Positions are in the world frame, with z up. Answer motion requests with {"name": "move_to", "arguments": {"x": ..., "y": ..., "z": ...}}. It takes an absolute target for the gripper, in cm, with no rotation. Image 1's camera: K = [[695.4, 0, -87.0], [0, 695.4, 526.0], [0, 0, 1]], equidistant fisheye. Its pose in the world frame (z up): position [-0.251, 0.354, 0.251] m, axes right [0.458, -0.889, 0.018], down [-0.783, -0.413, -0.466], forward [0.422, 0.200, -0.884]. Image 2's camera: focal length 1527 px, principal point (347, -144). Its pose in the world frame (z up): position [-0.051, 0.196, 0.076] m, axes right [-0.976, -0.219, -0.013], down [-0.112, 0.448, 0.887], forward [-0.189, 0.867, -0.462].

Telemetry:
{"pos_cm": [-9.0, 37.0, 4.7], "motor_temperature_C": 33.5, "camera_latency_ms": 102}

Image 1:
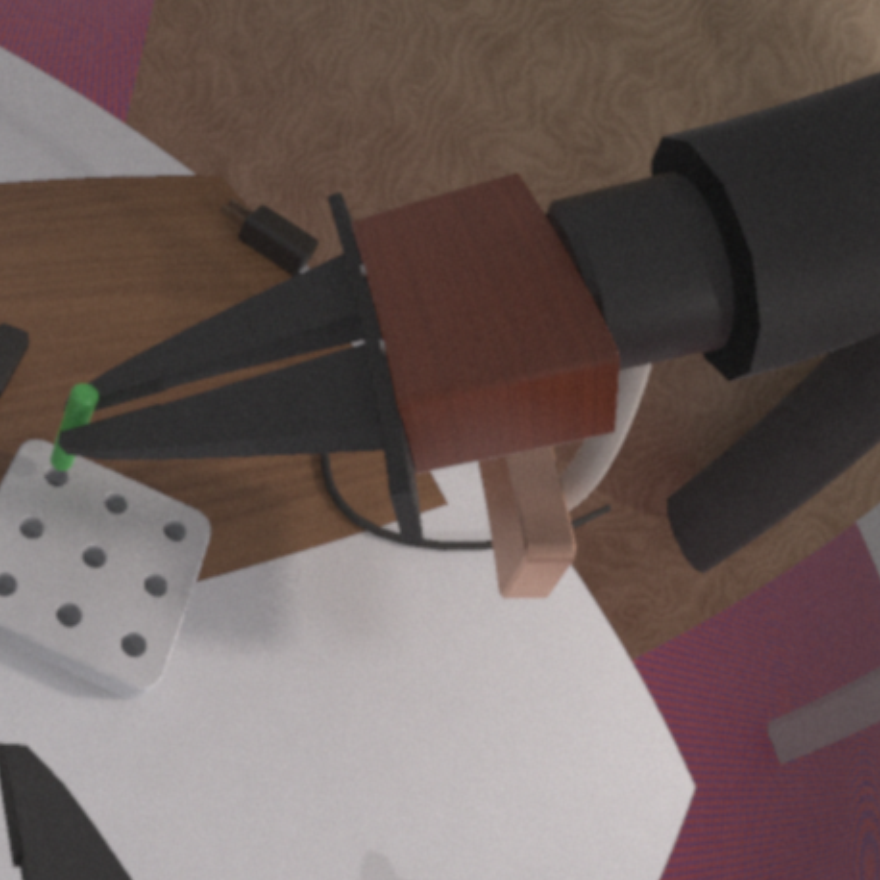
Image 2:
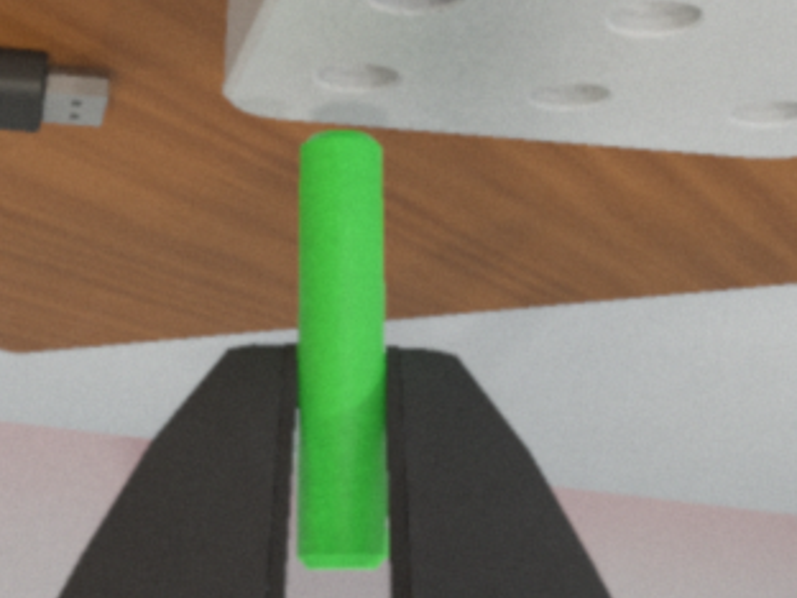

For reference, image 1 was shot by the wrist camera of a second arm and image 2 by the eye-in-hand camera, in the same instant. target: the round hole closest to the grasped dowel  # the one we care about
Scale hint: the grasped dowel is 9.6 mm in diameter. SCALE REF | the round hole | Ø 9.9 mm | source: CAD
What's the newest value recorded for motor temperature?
33.5 C
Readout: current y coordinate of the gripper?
37.0
